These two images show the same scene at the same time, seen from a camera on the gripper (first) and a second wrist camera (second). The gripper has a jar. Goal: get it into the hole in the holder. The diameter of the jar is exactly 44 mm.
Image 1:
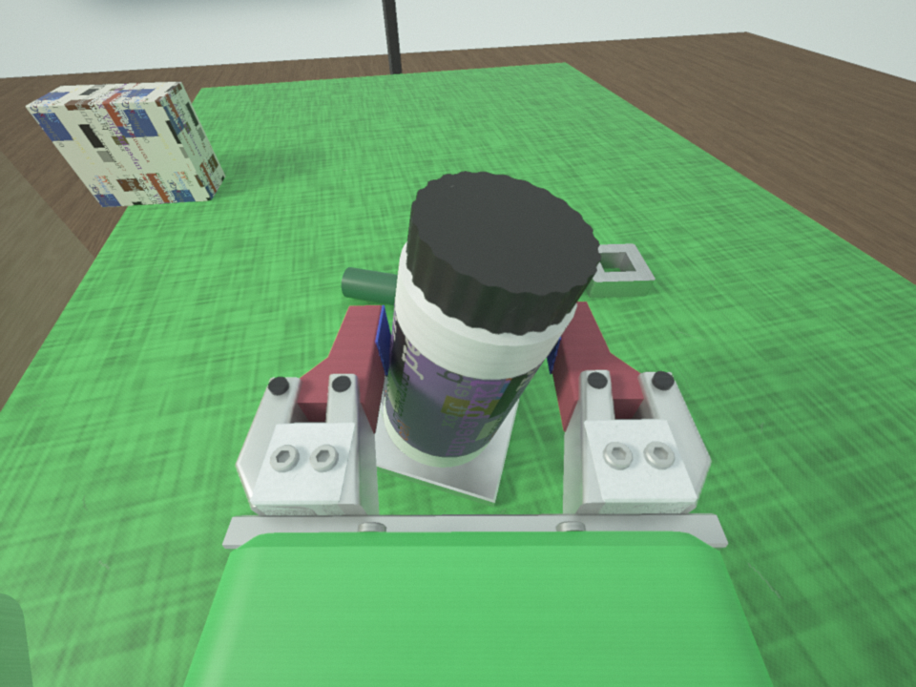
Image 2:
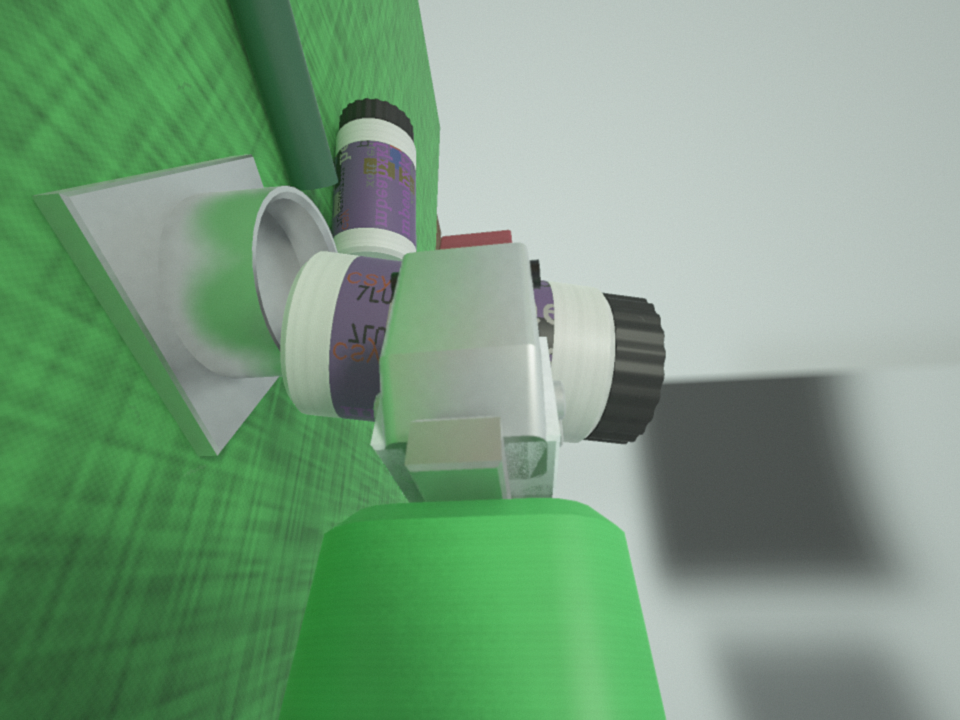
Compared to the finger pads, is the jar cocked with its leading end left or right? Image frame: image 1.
left

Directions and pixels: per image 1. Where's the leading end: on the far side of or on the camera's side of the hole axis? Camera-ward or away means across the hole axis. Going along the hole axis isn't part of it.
camera's side

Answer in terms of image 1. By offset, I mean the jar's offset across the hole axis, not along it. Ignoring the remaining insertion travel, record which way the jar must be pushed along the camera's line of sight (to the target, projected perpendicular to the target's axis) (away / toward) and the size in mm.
Away, 19.6 mm

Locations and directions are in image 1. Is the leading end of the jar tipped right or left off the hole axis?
left

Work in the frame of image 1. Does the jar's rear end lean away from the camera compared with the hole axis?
no

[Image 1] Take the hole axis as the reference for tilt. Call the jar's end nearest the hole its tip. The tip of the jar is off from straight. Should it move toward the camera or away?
toward
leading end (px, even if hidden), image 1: (440, 413)
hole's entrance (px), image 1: (438, 381)
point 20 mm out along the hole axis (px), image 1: (436, 352)
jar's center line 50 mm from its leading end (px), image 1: (468, 335)
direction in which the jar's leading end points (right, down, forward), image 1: [-0.20, 0.60, 0.77]
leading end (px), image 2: (313, 332)
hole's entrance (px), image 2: (309, 284)
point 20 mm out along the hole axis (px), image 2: (374, 279)
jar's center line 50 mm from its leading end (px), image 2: (494, 354)
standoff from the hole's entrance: 6.1 mm
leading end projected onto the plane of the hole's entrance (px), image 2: (292, 334)
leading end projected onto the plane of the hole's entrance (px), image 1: (440, 421)
